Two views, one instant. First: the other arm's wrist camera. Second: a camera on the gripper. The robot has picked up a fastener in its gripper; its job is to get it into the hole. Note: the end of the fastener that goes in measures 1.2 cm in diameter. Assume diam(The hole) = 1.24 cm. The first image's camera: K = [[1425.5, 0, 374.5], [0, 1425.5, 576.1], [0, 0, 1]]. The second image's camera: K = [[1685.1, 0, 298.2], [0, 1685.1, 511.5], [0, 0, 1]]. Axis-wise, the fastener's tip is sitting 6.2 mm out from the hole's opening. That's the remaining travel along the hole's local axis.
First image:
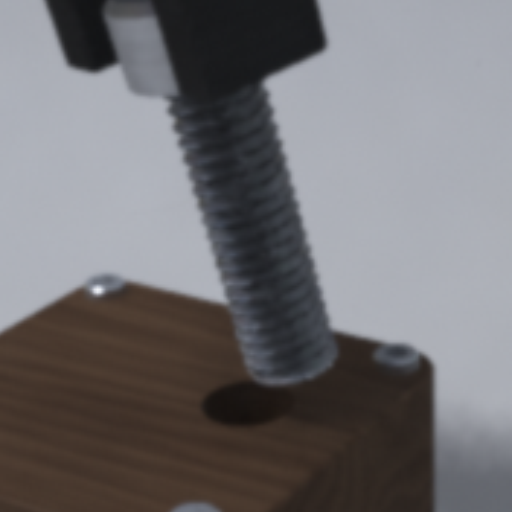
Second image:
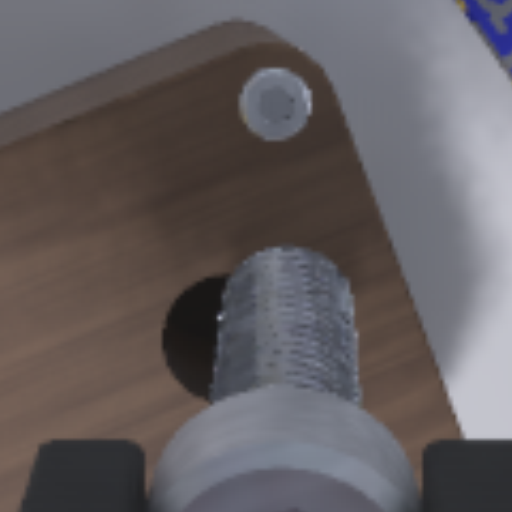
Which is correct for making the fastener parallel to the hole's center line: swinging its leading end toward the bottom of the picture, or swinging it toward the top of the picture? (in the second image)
Down
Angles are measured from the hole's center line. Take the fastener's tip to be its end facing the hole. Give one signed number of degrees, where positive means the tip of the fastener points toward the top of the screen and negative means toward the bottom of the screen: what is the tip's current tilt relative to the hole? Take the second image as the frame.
9
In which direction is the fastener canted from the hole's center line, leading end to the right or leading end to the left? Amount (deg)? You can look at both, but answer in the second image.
6° right
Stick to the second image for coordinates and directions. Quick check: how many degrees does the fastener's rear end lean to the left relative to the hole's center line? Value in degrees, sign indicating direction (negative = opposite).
6
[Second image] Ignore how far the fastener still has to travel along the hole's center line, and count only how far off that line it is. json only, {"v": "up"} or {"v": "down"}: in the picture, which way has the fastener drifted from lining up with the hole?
{"v": "up"}
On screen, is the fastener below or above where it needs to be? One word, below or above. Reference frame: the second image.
above
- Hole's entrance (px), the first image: (248, 403)
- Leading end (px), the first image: (293, 363)
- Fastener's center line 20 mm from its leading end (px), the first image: (251, 218)
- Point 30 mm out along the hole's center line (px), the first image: (226, 180)
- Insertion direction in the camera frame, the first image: [0.03, 0.81, 0.58]
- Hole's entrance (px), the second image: (228, 339)
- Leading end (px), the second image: (287, 306)
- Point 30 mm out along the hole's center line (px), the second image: (251, 428)
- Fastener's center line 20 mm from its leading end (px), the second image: (285, 399)
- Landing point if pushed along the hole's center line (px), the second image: (281, 292)
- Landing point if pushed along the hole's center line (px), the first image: (296, 406)
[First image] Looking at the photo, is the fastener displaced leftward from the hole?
No
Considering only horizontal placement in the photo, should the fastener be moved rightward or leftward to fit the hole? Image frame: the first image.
It should be moved leftward.
